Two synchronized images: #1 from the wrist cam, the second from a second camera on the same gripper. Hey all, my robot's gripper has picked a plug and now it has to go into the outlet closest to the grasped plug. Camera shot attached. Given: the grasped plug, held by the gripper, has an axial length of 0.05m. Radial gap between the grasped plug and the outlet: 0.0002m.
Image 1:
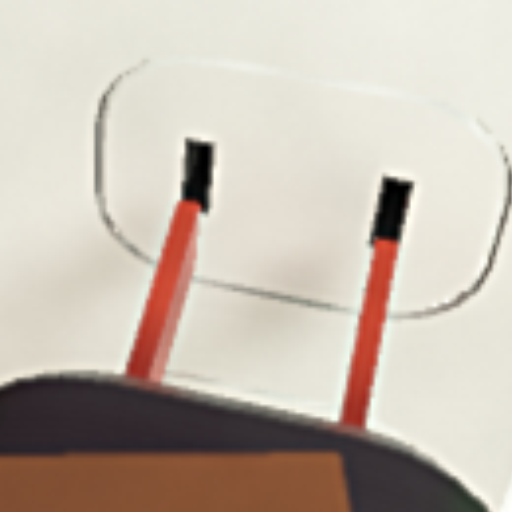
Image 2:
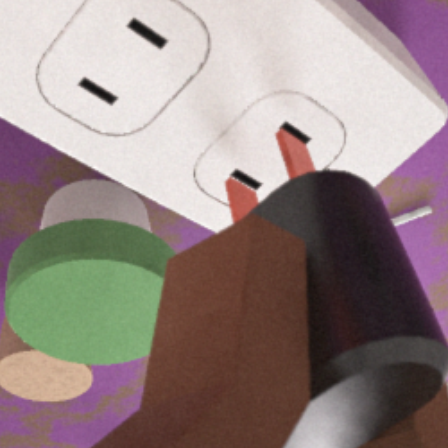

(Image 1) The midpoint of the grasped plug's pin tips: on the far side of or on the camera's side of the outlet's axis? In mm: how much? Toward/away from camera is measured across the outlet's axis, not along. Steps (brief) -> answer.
Image 1: tip at [283, 249], outlet at [292, 195]
Image 2: tip at [264, 162], outlet at [270, 157]
Let g be the gap along the axis, d the offset away from image 1's camera, and s the offset to the right in image 1
s ≈ 0.2 mm
In image 1 it looks 3.5 mm out along the axis: 0.73 g + 0.69 d = 3.5
In image 2 it looks 0.6 mm out along the axis: 0.66 g - 0.66 d + 0.36 s = 0.6
Solving: g = 2.9 mm, d = 2.1 mm
So: 2.1 mm to the far side
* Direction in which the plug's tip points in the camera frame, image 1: [0.28, -0.73, 0.62]
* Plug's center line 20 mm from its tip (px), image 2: [289, 246]
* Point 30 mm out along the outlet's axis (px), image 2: [312, 288]
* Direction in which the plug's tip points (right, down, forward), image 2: [-0.18, -0.58, 0.79]
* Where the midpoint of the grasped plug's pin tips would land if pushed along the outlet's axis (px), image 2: [261, 152]
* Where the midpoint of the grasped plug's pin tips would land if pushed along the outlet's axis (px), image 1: [291, 217]
